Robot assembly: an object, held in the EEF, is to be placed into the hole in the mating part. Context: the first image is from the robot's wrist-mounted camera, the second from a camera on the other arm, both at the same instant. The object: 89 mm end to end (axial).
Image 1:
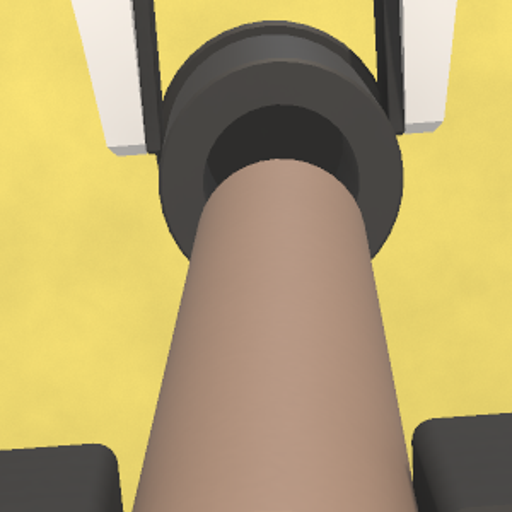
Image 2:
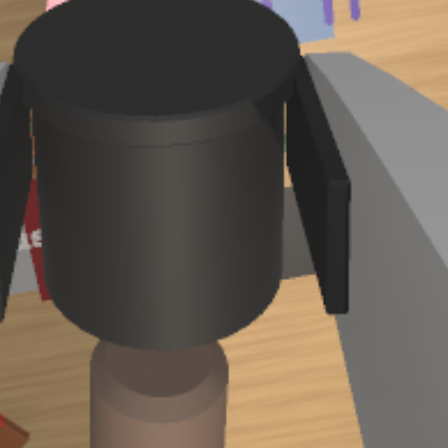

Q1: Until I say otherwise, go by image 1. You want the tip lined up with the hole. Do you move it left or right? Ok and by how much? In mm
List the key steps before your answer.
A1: Tip at (281, 238), hole at (281, 183)
Gap along the axis ≈ 16.0 mm
Pushed straight in, it lands at (276, 206)
Its miss has a component of 4.9 px left
Scale that way ≈ 8.63 px/mm
Offset = 4.9 / 8.63 = 0.6 mm
Answer: Right, 0.6 mm
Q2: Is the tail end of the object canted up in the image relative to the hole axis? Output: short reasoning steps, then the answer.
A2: Tip at (281, 238)
50 mm back along its center line: (277, 409)
If it were straight, that would be at (306, 392)
The difference has a component of 17.8 px down in the image
At about 12.65 px/mm, that's 17.8 / 12.65 = 1.4 mm
Its tail end leans asin(1.4 / 50) = 2° that way, so its tip points up in the image
Answer: No
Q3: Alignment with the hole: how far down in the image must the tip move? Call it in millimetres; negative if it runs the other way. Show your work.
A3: Tip at (281, 238), hole at (281, 183)
Gap along the axis ≈ 16.0 mm
Pushed straight in, it lands at (276, 206)
Its miss has a component of 23.1 px down in the image
Scale that way ≈ 8.54 px/mm
Offset = 23.1 / 8.54 = 2.7 mm
Answer: -2.7
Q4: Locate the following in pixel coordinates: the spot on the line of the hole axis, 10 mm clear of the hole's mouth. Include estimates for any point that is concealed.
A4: (284, 201)
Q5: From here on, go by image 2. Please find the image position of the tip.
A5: (159, 353)
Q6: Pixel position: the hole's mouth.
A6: (162, 264)
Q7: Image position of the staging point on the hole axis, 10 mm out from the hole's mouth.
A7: (164, 331)
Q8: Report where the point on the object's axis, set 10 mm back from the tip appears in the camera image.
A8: (158, 412)
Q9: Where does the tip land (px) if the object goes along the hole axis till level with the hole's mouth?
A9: (155, 249)
